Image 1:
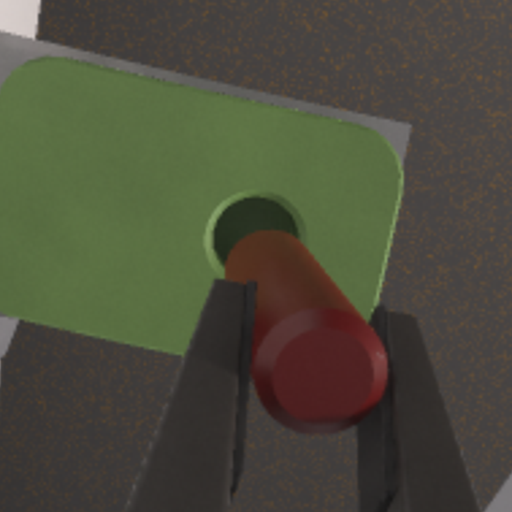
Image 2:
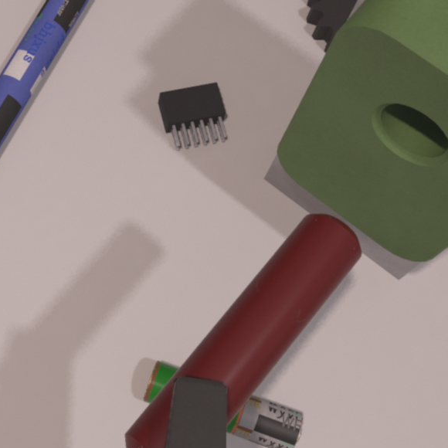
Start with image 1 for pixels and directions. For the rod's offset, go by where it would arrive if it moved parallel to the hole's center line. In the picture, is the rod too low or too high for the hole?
It's too low in the picture.
